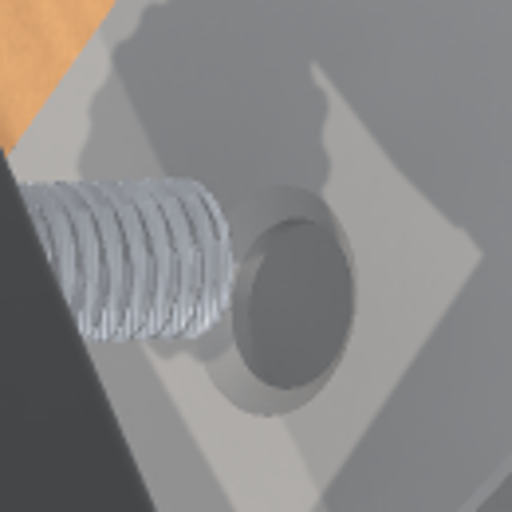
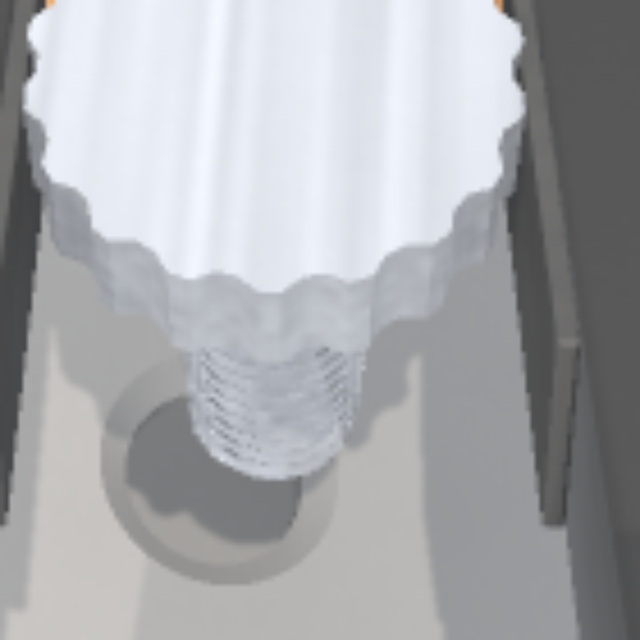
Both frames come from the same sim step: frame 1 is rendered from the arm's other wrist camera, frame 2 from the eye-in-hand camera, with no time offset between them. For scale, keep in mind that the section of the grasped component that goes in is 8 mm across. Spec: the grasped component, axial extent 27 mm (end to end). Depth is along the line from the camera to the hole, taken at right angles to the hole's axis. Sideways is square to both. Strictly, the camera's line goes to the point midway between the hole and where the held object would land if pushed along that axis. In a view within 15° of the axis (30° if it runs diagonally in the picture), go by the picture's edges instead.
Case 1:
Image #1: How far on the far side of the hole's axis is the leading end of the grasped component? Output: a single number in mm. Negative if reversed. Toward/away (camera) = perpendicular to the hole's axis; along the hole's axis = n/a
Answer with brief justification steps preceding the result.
Image #1: tip at (192, 257), hole at (272, 299)
Image #2: tip at (274, 403), hole at (220, 465)
Let g be the gap along the axis, d the offset away from image #1's camera, and s the offset downward in image #1
s ≈ -1.3 mm
In image #1 it looks 4.1 mm out along the axis: 0.73 g + 0.68 d + 0.01 s = 4.1
In image #2 it looks 0.8 mm across the axis (right is positive): -0.87 d - 0.49 s = 0.8
Solving: g = 5.8 mm, d = -0.2 mm
Final answer: -0.2
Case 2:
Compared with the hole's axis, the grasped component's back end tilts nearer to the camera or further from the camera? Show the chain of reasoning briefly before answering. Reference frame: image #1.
If it were straight, the grasped component would be seen about 49° from end-on
It's seen about 58° from end-on
Its back end leans 58 - 49 = 9° further from the camera, so its tip points nearer to the camera
Final answer: further
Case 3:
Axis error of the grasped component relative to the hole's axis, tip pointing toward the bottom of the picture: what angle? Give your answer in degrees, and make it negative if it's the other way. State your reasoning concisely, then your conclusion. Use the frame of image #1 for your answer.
Tip at (192, 257)
10 mm back along its center line: (11, 264)
If it were straight, that would be at (31, 224)
The difference has a component of 43.2 px toward the bottom of the picture
At about 21.21 px/mm, that's 43.2 / 21.21 = 2.0 mm
Its back end leans asin(2.0 / 10) = 12° that way, so its tip points toward the top of the picture
Final answer: -12
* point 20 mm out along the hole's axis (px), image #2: (332, 257)
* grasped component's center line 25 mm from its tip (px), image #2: (274, 102)
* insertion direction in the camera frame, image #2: [-0.25, 0.64, 0.72]
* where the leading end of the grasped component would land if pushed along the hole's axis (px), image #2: (244, 457)
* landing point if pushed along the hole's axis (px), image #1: (279, 275)
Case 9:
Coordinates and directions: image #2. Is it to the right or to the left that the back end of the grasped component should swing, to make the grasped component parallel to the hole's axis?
right
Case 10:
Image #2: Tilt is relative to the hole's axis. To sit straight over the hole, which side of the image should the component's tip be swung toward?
Left
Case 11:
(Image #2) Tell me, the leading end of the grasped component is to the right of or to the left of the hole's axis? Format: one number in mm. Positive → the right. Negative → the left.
0.8
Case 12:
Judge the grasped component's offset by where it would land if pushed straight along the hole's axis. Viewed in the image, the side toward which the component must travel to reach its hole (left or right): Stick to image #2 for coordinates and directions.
Left
